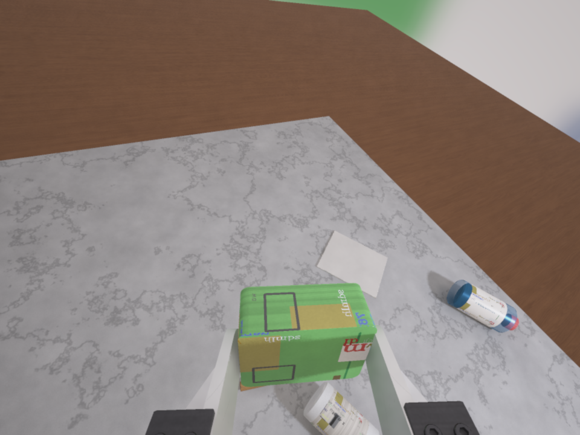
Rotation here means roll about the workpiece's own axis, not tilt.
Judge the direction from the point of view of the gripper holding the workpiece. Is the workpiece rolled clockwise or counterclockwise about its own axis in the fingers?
clockwise
